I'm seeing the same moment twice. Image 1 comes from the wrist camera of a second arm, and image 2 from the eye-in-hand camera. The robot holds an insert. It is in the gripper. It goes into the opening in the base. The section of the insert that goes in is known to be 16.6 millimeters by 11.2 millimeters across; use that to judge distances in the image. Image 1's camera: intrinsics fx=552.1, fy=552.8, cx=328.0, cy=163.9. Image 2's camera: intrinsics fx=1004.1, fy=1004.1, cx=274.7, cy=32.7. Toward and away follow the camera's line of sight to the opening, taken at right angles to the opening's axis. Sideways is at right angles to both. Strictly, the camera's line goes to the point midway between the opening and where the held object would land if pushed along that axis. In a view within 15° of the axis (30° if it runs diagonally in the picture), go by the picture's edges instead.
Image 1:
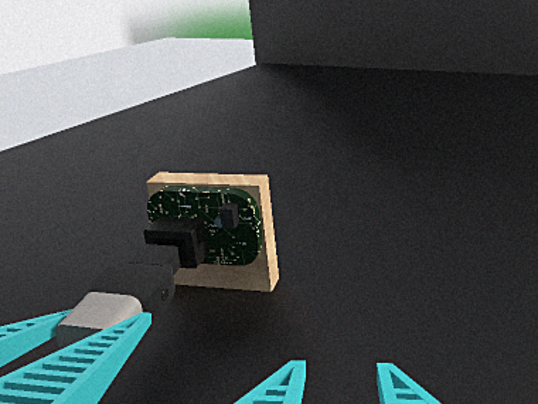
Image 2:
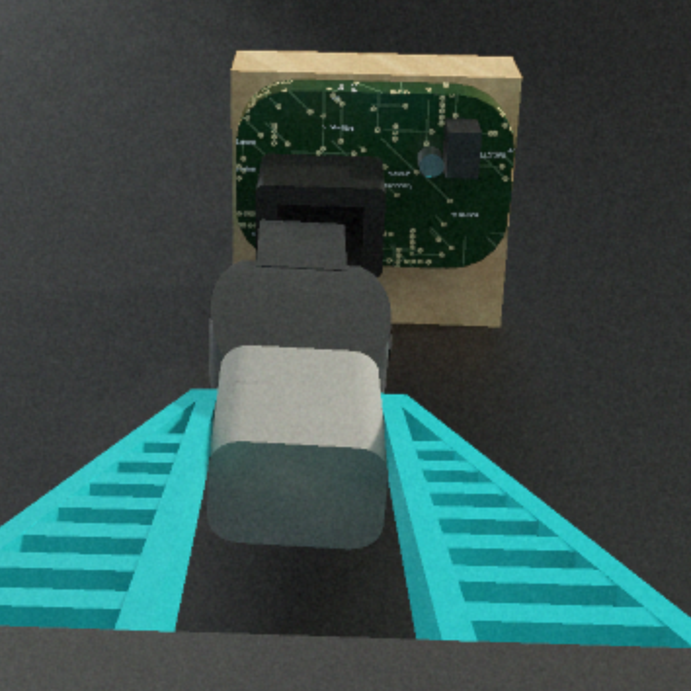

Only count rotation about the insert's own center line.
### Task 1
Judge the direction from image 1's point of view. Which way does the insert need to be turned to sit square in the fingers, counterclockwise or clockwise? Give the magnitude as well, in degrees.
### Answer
2.2° counterclockwise
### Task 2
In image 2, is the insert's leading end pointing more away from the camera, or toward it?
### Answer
away
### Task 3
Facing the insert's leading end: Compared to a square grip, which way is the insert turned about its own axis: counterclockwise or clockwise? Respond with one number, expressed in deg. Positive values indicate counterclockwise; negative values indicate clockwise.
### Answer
2.2
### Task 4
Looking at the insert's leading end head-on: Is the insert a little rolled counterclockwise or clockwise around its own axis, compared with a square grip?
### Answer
counterclockwise
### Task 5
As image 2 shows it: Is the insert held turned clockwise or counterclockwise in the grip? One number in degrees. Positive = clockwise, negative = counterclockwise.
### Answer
2.2
